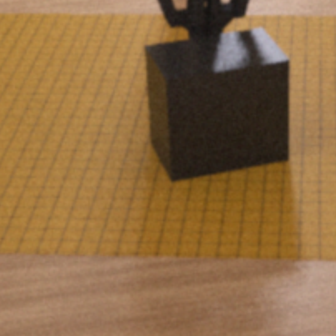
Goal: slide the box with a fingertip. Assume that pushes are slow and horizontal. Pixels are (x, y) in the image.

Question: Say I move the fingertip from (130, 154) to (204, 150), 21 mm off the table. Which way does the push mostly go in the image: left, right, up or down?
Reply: right

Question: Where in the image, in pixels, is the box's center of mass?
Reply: (217, 103)

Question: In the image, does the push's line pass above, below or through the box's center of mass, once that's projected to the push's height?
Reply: Below it

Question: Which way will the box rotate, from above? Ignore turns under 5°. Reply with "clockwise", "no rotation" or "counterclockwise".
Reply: counterclockwise
